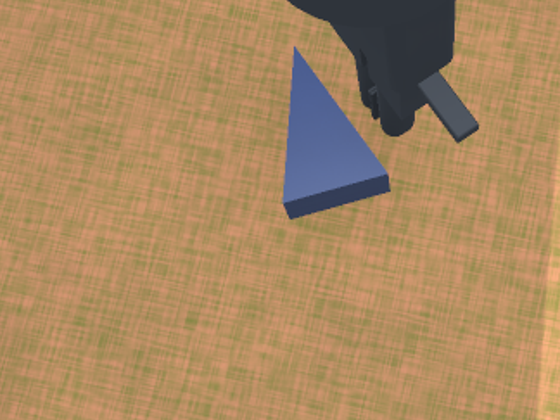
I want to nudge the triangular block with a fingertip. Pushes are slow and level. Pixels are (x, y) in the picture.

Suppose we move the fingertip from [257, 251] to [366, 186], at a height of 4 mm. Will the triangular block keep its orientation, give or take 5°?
No.
